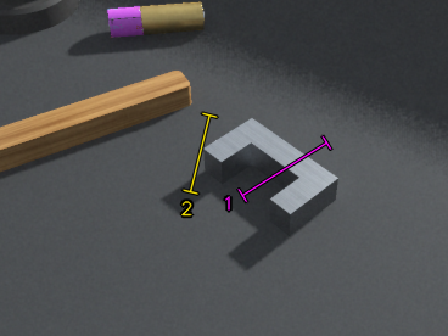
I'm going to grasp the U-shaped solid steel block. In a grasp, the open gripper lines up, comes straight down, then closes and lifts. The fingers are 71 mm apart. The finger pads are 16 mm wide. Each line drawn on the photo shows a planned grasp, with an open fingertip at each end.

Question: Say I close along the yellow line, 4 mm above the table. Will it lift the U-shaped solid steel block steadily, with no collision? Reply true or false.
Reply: false
